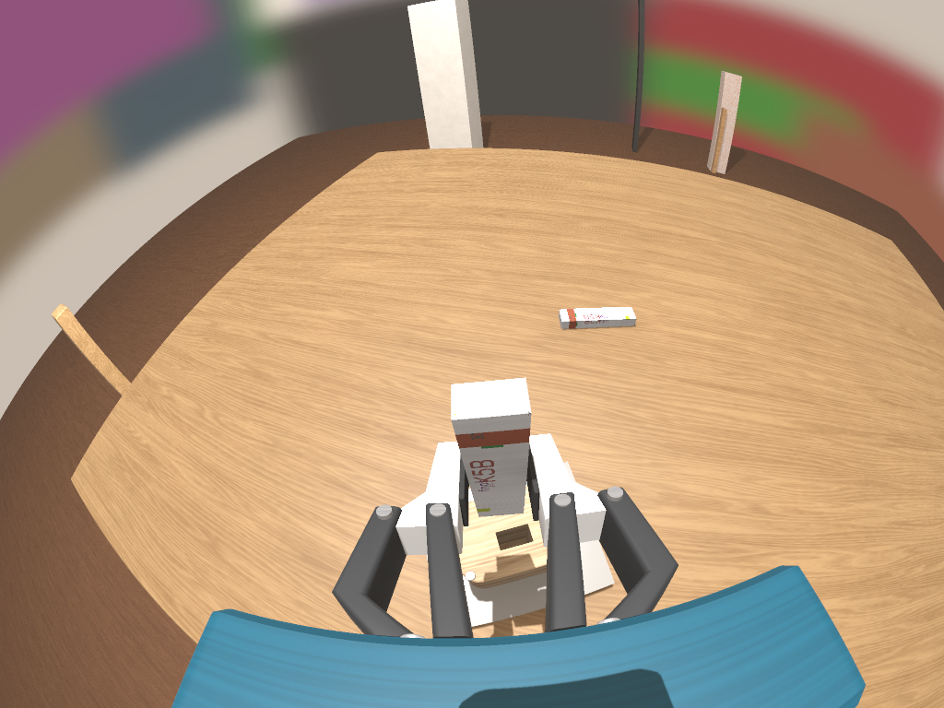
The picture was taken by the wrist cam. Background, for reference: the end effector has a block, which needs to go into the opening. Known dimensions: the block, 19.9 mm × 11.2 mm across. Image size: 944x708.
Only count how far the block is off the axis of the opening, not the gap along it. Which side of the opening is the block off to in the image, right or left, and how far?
Left, 6.6 mm

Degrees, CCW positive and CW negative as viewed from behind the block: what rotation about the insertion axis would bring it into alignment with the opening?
10.9°

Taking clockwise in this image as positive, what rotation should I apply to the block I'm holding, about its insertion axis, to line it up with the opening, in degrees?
-10.9°
